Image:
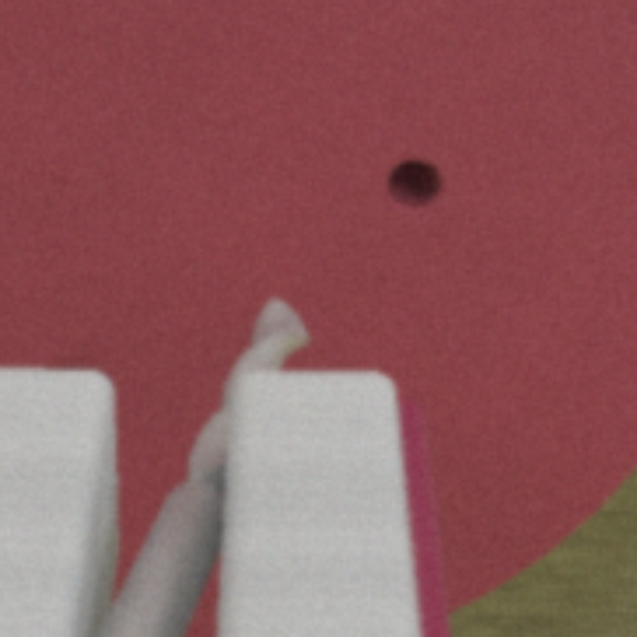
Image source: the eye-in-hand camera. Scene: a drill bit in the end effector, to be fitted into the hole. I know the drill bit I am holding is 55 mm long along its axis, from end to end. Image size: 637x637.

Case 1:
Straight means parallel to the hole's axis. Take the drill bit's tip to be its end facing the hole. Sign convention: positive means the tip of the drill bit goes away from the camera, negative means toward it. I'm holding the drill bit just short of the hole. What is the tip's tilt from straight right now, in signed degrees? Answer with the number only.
7
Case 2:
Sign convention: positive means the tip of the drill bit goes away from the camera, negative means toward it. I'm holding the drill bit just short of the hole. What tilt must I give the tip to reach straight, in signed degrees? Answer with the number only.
-7
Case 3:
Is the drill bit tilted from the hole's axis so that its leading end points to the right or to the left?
right
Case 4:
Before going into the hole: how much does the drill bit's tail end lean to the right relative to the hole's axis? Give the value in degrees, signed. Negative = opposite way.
-9
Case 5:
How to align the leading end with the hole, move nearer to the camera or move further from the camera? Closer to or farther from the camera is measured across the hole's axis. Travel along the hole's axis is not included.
further
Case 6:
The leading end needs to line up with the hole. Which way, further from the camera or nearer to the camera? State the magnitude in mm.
1.0 mm further
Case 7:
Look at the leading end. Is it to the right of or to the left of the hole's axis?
left
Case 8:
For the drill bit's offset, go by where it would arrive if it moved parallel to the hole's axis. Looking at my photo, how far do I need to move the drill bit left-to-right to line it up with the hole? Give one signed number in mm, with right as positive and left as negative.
+10.8 mm
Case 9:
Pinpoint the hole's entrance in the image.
(413, 186)
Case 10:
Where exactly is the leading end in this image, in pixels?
(287, 321)
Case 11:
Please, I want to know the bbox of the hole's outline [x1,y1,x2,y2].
[388, 162, 439, 209]
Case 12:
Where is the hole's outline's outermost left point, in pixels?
(387, 188)
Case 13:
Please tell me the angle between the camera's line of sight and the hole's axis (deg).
24
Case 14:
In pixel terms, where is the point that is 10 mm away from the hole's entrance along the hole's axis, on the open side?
(421, 237)
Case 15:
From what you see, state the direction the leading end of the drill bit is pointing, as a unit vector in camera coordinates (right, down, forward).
[0.18, -0.32, 0.93]
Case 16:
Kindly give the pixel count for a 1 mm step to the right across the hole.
11.7
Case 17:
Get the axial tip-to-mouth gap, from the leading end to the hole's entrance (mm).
24.7
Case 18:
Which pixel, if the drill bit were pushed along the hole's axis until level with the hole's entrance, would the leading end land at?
(287, 185)
